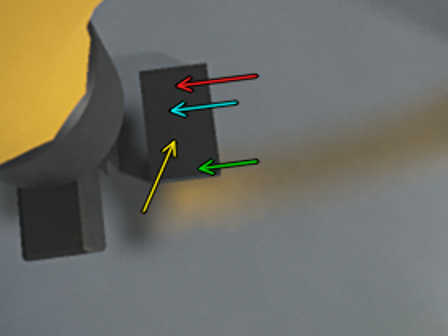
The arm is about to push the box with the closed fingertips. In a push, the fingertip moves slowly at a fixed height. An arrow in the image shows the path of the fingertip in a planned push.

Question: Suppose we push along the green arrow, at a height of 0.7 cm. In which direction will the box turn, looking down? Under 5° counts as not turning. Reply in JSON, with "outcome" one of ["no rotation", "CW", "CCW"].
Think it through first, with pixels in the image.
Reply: The push goes from (256, 161) to (199, 168).
In the image, it goes mostly left.
The center of mass is at (180, 124).
The push's line passes below the center of mass.
Pushing left, below the center of mass, turns it clockwise.
Answer: {"outcome": "CW"}
